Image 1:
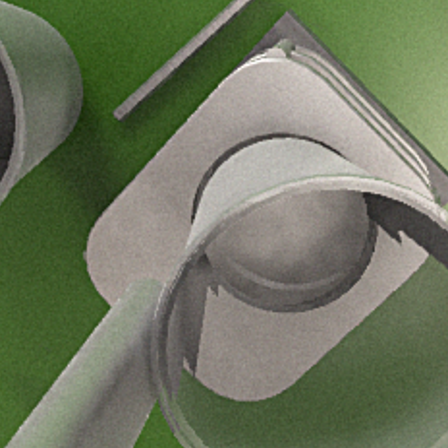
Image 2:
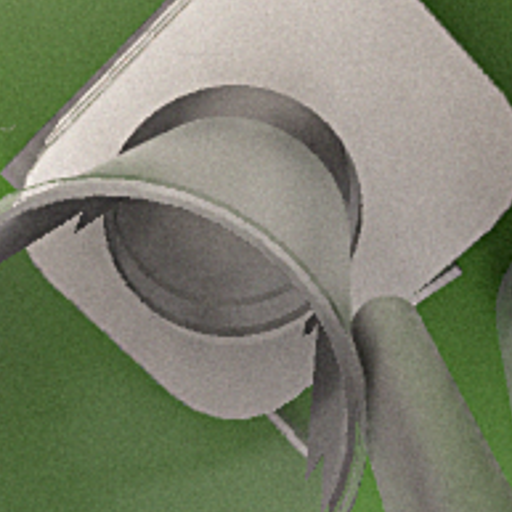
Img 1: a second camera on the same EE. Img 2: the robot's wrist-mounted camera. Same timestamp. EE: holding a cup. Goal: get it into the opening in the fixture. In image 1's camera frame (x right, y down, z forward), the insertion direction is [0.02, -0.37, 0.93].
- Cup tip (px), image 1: (285, 225)
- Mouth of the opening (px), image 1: (284, 226)
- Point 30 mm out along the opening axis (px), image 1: (271, 265)
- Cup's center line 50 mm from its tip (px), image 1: (312, 295)
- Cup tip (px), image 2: (228, 236)
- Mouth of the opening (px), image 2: (232, 216)
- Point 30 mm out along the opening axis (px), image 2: (238, 265)
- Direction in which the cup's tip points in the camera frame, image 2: [0.22, -0.37, 0.90]
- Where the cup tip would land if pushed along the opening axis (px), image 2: (227, 227)
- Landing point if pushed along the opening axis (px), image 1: (287, 218)
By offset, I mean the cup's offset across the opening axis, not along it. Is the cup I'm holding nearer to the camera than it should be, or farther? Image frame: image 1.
It's nearer than it should be.
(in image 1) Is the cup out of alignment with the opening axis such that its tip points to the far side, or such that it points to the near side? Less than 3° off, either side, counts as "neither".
Far side
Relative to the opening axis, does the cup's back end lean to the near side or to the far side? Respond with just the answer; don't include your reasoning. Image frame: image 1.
Near side
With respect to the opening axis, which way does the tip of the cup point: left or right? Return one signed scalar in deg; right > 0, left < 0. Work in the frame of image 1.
-10.7
